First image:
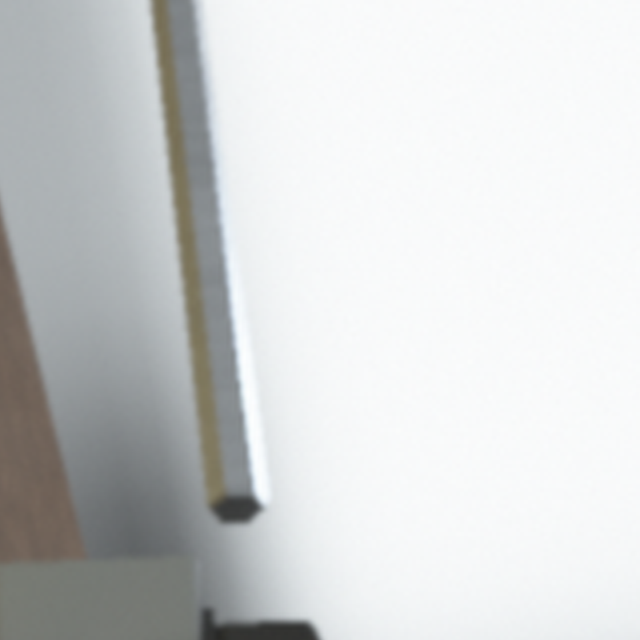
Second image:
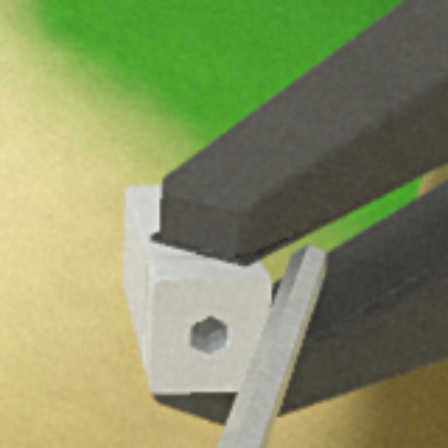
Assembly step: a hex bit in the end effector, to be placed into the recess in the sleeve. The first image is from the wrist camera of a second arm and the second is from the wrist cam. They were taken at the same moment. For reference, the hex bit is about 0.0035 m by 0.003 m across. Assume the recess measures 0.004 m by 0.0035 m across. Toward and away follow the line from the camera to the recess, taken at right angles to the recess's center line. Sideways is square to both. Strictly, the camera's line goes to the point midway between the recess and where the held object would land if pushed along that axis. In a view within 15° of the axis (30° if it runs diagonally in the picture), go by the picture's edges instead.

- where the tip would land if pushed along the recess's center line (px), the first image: (240, 539)
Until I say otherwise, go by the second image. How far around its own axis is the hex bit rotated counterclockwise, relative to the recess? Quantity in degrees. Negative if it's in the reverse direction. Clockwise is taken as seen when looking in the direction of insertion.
6.3
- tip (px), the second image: (309, 260)
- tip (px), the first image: (238, 509)
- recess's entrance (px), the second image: (209, 336)
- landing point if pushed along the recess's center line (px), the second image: (305, 254)
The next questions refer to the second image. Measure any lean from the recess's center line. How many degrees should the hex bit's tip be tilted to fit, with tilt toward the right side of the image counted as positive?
-17.8°
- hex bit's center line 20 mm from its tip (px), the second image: (275, 354)
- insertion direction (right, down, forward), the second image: [-0.01, -0.51, 0.86]
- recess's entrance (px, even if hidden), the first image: (95, 586)
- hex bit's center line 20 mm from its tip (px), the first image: (205, 242)
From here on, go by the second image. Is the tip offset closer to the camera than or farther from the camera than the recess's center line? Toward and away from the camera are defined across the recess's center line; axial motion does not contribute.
closer
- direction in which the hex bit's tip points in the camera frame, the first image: [0.08, 0.81, -0.58]
